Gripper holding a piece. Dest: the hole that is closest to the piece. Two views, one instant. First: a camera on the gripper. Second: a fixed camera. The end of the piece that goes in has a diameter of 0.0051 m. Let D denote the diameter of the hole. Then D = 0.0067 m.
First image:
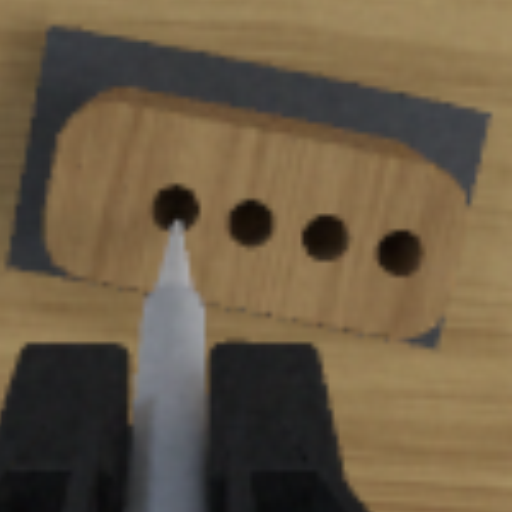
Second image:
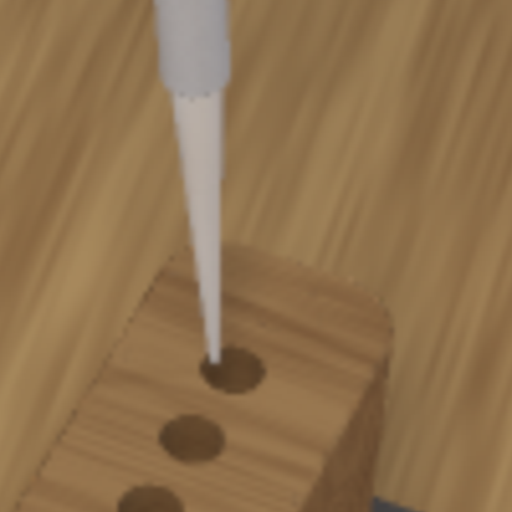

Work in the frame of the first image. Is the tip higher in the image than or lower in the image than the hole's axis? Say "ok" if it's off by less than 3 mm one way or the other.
ok
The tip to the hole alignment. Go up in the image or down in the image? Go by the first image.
Up
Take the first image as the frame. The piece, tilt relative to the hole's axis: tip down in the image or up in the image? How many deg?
Up, 7 degrees
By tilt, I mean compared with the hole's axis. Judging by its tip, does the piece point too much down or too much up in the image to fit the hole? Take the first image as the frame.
up
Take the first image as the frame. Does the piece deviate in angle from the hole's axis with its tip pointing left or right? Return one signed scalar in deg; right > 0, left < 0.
0
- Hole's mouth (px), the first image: (175, 209)
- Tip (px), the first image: (176, 224)
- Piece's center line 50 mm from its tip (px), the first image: (172, 344)
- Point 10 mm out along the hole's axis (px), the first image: (174, 218)
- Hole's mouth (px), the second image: (232, 370)
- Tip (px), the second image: (214, 359)
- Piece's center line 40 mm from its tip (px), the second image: (195, 65)
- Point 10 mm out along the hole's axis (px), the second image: (239, 301)
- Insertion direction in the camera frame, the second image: [-0.04, 0.75, 0.66]
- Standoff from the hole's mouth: 1.3 mm
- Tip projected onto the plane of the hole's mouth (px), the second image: (213, 368)
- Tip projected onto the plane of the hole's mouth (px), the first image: (177, 222)
